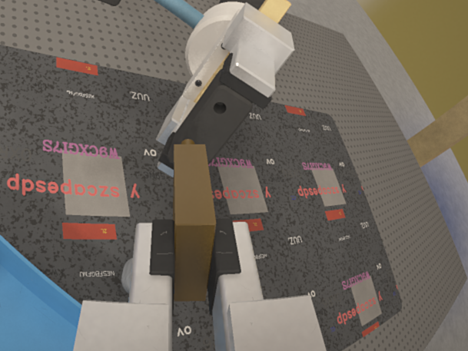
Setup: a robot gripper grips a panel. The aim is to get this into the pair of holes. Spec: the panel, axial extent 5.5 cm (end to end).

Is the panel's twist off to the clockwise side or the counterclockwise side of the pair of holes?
counterclockwise
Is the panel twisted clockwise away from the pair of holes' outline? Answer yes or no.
No
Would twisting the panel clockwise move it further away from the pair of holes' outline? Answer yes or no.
No
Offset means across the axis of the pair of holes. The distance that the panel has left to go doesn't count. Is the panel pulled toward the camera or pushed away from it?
pushed
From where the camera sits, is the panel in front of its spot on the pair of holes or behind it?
behind
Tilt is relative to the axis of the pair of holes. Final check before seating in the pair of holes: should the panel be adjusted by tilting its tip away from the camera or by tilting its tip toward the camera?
It should be adjusted by tilting its tip 3° away from the camera.
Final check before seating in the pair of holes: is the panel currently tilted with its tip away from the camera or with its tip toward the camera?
It is tilted with its tip 3° toward the camera.
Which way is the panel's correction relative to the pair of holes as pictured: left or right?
Right
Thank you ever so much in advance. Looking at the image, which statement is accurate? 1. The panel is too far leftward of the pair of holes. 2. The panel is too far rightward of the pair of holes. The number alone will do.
1
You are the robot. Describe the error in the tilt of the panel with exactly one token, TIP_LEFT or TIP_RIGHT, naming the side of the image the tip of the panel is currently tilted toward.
TIP_LEFT
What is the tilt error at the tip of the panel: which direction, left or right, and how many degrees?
Left, 10°
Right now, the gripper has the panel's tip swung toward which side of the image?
Left
